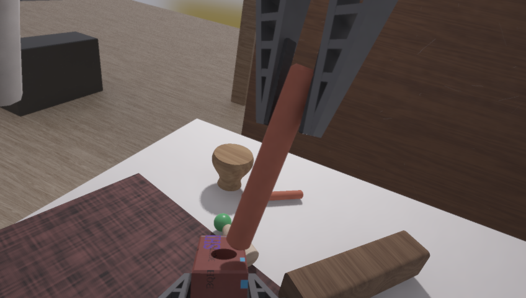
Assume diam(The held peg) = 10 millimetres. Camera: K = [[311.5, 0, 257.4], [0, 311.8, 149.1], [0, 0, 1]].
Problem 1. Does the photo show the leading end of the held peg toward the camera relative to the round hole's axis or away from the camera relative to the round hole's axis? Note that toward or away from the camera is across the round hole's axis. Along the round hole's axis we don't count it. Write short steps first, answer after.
Tip at (237, 244), round hole at (223, 254)
Gap along the axis ≈ 6.6 mm
Pushed straight in, it lands at (236, 260)
Its miss has a component of 6.2 px toward the camera
Scale that way ≈ 1.09 px/mm
Offset = 6.2 / 1.09 = 5.7 mm
=> toward
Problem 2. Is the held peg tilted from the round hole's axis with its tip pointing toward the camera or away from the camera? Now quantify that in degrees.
away, 13 deg
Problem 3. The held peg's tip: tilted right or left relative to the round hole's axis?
left
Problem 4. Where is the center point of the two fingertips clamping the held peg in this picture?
(286, 129)
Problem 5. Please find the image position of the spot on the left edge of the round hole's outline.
(210, 253)
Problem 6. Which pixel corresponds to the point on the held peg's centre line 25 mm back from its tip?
(258, 189)
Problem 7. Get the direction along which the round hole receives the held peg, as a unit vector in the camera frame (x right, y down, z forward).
[-0.05, 0.99, 0.09]
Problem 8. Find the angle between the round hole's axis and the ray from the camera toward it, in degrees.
66 deg
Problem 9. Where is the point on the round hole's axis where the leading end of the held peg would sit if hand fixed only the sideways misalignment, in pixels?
(224, 238)
